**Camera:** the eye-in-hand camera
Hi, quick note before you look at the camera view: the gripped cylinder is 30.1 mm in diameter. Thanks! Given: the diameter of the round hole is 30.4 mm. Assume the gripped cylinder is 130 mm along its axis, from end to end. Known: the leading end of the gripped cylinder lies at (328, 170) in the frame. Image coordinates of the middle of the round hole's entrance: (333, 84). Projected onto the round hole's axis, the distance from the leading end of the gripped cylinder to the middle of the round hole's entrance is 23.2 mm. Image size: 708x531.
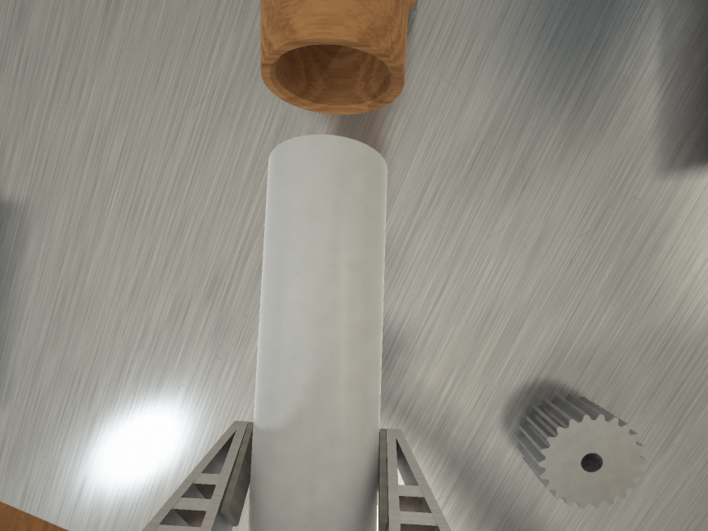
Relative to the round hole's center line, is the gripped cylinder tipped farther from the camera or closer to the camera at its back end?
Closer
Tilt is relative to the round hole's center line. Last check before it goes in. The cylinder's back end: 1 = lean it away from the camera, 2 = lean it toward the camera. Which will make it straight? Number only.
1
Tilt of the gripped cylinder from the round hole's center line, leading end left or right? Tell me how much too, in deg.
Right, 1°
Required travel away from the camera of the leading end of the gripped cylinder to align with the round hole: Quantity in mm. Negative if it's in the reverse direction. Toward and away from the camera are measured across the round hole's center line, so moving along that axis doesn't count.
+6.1
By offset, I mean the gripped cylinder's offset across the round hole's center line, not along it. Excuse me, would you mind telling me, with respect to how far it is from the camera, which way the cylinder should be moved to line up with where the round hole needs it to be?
Farther from the camera
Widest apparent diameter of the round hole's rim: 116 px
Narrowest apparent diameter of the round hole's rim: 61 px
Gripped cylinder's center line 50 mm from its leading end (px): (320, 366)
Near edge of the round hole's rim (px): (334, 48)
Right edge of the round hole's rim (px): (389, 88)
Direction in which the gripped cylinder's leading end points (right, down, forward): [0.04, -1.00, 0.08]
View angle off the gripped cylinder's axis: 63°
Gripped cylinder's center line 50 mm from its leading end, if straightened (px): (323, 357)
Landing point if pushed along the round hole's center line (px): (331, 71)
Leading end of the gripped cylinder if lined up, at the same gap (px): (330, 176)
